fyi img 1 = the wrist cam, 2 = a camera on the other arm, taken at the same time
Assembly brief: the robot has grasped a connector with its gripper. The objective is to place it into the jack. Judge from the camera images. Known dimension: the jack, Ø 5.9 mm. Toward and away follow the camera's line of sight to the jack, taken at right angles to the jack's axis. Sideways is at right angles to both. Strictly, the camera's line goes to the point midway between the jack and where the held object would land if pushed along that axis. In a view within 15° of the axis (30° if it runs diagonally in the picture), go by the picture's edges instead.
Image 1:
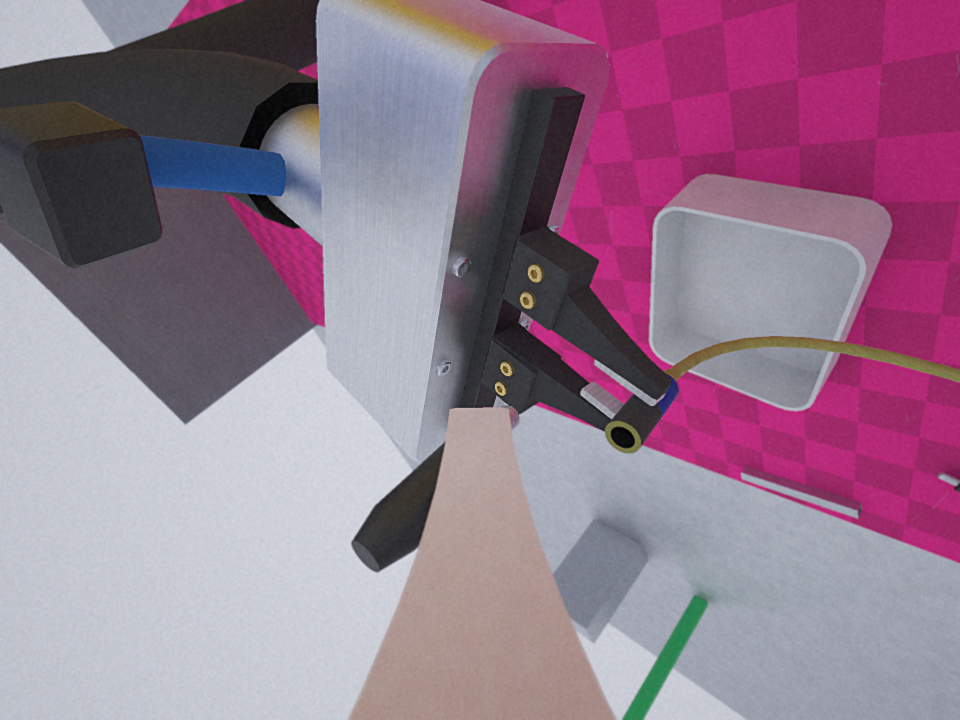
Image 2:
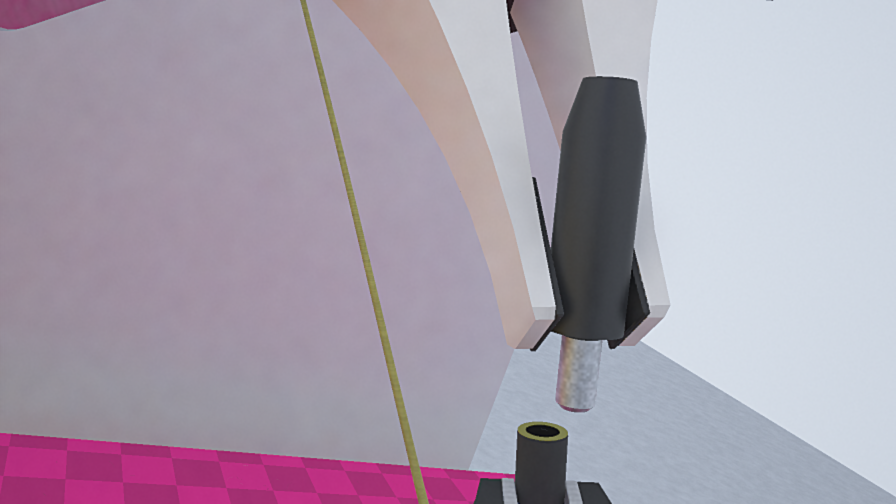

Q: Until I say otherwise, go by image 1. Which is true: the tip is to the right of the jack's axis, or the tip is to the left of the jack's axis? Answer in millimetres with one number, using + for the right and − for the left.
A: -21.5

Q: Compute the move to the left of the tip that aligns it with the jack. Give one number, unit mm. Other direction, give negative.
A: -21.5

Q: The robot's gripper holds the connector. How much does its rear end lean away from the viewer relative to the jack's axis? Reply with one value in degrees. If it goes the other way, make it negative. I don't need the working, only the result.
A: 2.7

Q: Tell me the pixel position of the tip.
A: (511, 413)

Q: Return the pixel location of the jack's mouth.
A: (622, 437)

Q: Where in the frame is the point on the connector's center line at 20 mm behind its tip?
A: (455, 468)

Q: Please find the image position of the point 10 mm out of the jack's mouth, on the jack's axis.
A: (602, 463)

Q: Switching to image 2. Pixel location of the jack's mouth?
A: (542, 430)

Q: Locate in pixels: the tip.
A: (574, 407)

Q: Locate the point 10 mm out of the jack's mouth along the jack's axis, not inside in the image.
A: (545, 374)

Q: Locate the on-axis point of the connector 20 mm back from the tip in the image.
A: (589, 264)

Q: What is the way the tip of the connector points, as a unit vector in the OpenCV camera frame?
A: [-0.08, 0.99, 0.12]

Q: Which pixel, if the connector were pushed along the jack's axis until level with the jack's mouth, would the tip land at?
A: (569, 491)

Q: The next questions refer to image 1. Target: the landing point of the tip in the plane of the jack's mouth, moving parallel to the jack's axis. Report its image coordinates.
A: (540, 387)

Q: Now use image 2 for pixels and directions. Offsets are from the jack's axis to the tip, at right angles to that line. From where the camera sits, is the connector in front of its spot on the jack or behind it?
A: in front

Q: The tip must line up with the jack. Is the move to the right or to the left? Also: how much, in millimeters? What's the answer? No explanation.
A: Left, 4.6 mm

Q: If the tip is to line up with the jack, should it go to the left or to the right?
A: Left
